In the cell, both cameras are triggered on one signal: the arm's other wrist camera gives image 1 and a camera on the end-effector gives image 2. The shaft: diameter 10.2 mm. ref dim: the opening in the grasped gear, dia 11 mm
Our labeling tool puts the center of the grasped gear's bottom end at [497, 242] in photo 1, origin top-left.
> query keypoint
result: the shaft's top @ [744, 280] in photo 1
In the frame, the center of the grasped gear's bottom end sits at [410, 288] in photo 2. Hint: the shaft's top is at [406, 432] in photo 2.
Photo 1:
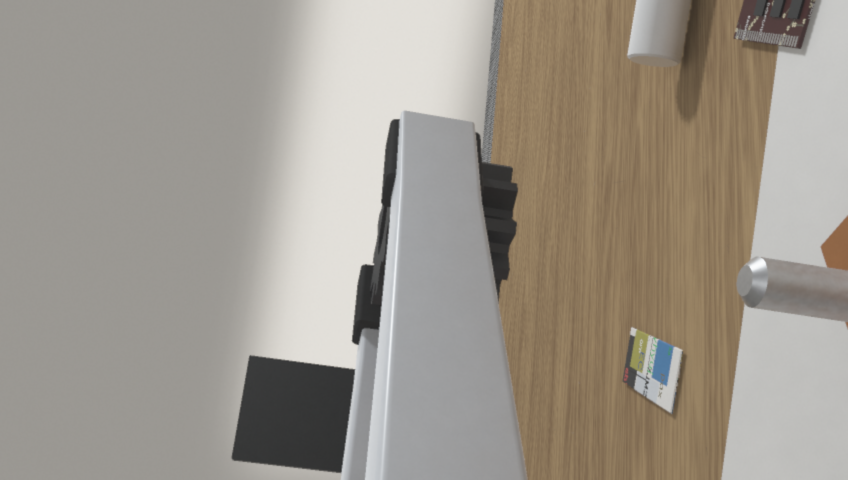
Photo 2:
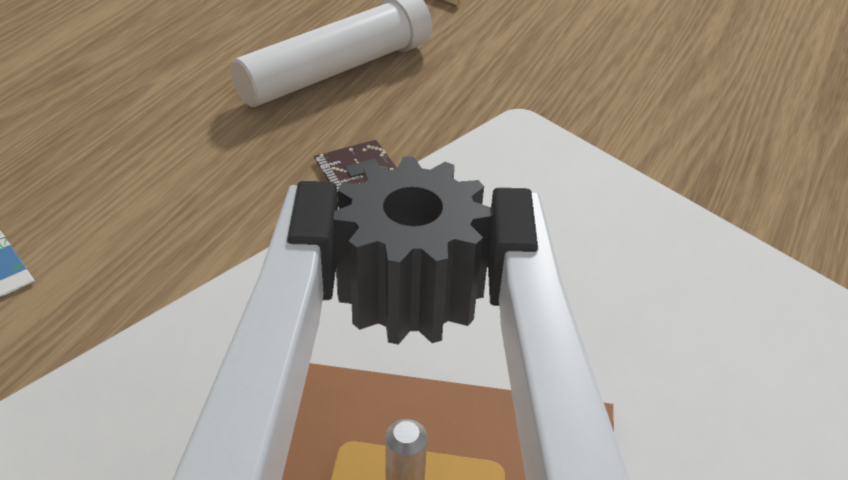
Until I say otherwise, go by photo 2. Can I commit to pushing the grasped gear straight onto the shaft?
Yes. It's lined up and straight, so guide it straight on.
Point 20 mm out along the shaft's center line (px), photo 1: [648, 265]
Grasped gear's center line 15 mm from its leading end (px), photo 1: [419, 231]
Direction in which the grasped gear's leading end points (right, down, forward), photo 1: [0.98, 0.15, 0.12]
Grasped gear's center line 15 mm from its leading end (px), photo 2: [412, 234]
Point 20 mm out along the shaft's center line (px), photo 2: [407, 381]
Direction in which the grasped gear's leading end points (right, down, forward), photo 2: [-0.03, 0.73, 0.69]
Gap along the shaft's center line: 50.3 mm
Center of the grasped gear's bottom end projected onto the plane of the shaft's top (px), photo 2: [406, 432]
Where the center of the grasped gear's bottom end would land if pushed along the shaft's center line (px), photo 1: [744, 280]
